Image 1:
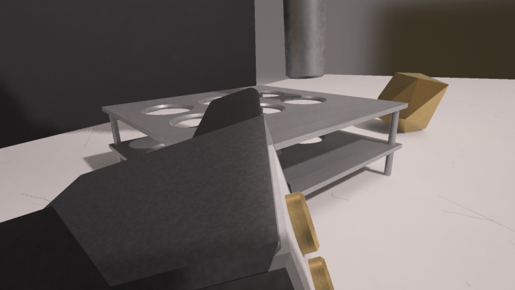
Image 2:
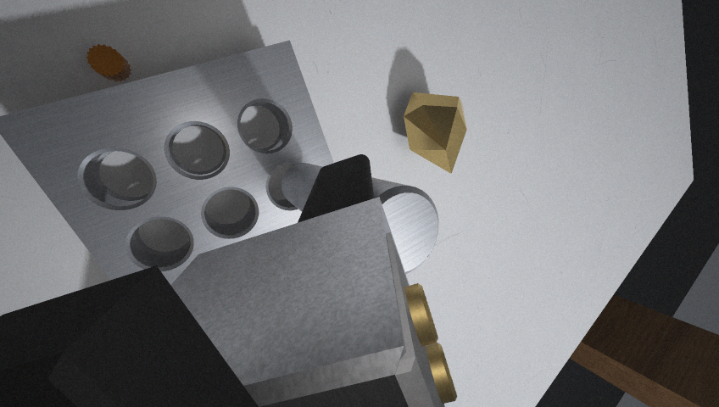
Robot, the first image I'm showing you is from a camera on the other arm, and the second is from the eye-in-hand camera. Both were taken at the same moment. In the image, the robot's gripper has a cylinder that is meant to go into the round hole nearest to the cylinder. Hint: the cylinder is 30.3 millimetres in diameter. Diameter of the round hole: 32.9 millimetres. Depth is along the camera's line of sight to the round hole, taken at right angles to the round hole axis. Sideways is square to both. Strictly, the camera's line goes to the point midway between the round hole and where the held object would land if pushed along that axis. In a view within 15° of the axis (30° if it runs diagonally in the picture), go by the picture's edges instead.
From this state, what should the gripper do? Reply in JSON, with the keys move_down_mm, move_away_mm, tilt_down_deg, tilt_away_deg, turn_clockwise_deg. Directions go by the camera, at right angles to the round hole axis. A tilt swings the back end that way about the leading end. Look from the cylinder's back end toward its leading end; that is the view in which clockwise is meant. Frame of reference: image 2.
{"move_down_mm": 5.1, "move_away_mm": -1.4, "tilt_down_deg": 0, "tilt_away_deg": 3, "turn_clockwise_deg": 0}
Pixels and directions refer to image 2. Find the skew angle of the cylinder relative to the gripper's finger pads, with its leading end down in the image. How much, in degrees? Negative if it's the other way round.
+2
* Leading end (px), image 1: (305, 77)
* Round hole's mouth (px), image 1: (302, 99)
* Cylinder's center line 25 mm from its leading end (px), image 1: (304, 43)
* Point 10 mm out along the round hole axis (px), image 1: (302, 86)
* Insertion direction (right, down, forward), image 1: [0.03, 0.95, 0.32]
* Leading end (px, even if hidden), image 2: (302, 184)
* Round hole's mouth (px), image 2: (291, 186)
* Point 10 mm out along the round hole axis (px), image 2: (295, 188)
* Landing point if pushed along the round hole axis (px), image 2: (296, 181)
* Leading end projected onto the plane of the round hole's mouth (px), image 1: (304, 98)
